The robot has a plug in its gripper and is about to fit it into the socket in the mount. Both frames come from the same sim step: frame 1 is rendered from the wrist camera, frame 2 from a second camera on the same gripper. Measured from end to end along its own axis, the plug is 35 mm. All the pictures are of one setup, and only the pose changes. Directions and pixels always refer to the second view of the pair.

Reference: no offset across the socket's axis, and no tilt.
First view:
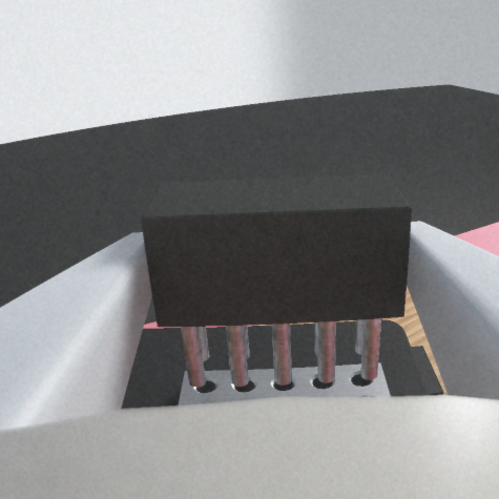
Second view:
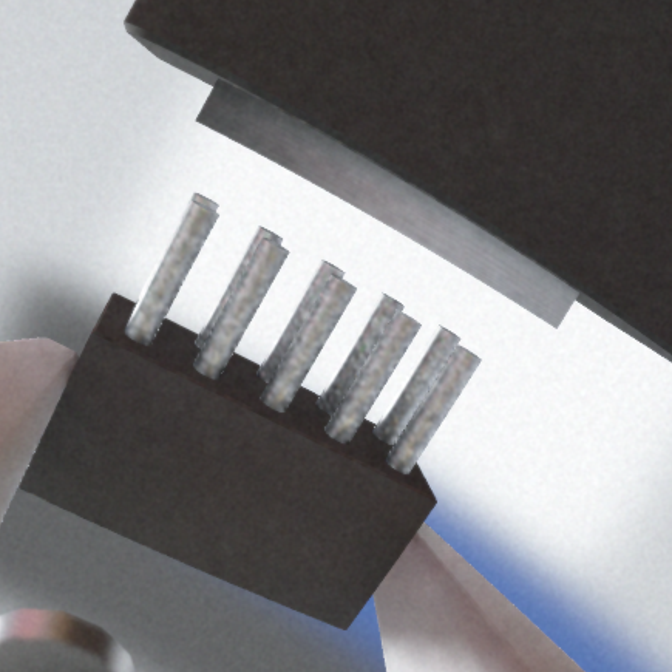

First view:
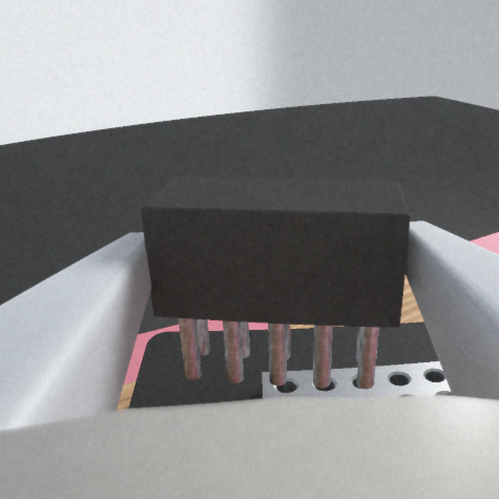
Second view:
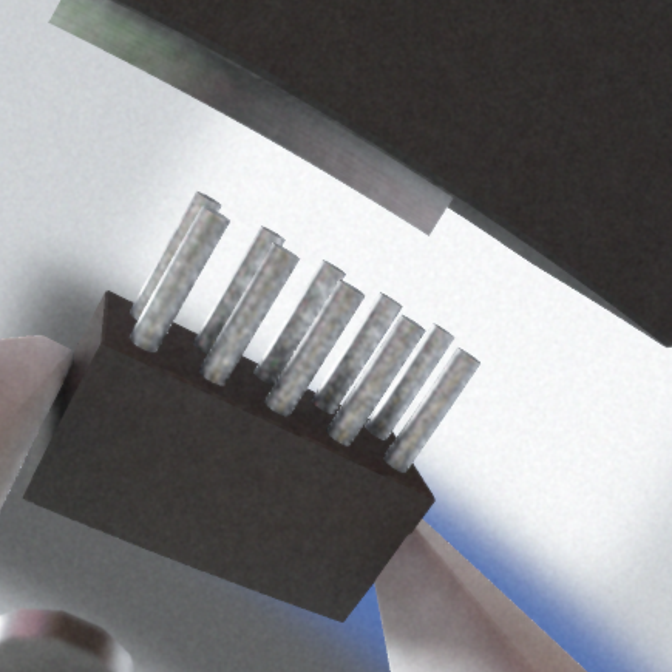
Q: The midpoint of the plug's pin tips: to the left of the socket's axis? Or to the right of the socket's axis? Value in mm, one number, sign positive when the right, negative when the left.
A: 17
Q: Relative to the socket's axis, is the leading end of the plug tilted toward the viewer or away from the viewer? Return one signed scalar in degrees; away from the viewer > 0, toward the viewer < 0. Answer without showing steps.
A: 0.0
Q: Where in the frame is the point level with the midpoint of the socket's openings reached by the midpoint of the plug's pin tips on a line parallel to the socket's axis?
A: (385, 208)
